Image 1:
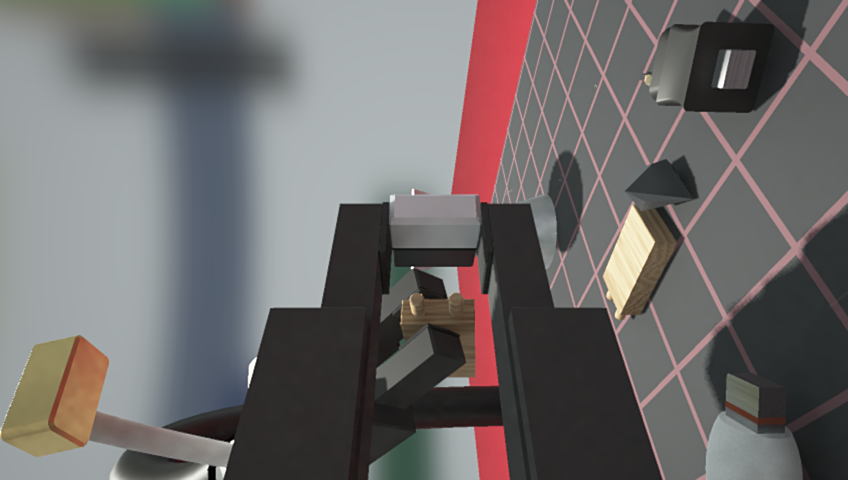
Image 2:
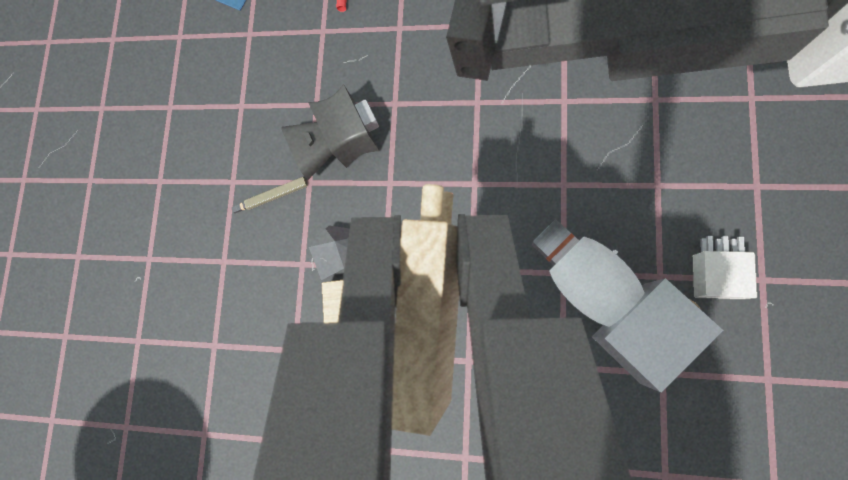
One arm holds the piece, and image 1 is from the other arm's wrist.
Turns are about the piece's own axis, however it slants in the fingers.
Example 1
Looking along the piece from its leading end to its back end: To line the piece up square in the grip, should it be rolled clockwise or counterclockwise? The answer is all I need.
Counterclockwise
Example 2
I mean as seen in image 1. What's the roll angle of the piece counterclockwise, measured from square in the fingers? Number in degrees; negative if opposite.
-14
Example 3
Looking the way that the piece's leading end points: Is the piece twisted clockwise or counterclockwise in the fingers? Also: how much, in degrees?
Counterclockwise, 14°
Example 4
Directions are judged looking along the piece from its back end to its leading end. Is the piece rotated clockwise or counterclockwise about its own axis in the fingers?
Counterclockwise
